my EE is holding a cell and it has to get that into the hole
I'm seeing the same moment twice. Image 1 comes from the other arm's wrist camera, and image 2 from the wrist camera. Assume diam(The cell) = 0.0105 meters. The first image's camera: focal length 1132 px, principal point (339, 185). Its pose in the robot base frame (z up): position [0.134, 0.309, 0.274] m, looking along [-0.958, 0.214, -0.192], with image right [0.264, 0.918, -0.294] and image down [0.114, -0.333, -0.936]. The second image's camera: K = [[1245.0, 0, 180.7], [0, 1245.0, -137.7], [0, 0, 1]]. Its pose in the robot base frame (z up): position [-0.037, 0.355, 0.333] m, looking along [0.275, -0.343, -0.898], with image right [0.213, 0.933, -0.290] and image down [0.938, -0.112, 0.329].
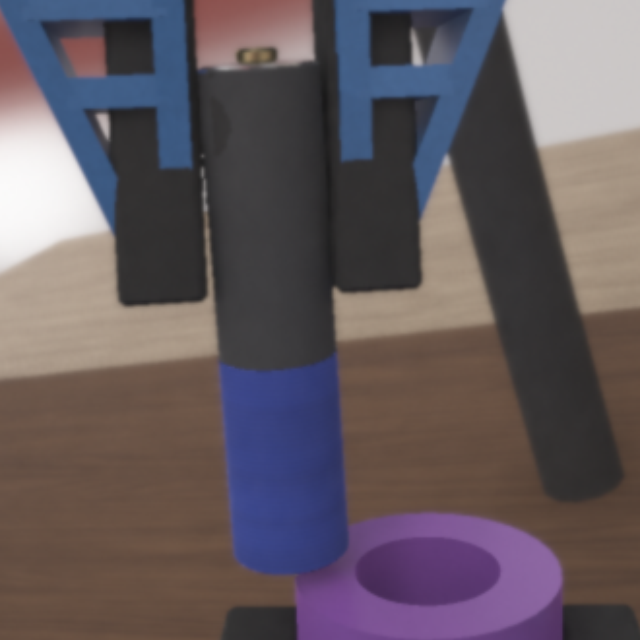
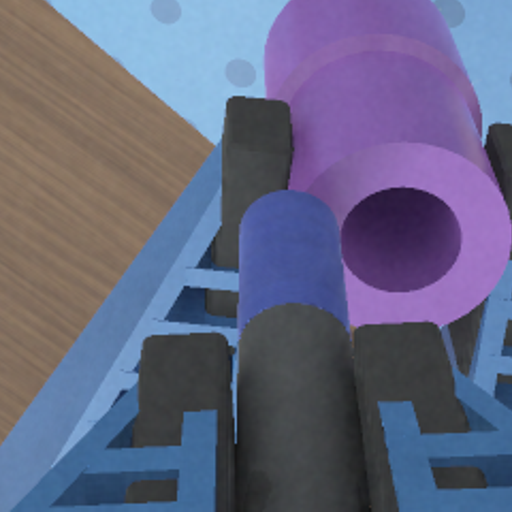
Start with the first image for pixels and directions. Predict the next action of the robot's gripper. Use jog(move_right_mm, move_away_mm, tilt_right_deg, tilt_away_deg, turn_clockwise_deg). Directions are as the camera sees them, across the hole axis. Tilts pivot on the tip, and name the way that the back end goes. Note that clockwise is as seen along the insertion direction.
jog(12.1, -1.4, 1, 1, 0)
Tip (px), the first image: (291, 549)
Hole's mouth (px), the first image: (427, 569)
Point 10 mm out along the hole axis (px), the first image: (424, 462)
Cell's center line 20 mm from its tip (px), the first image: (276, 336)
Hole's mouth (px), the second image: (400, 240)
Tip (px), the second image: (289, 230)
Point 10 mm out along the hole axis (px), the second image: (414, 299)
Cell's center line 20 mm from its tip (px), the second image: (295, 361)
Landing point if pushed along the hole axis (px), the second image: (288, 221)
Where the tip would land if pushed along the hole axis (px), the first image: (292, 566)
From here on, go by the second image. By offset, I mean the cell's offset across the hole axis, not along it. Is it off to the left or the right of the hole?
left
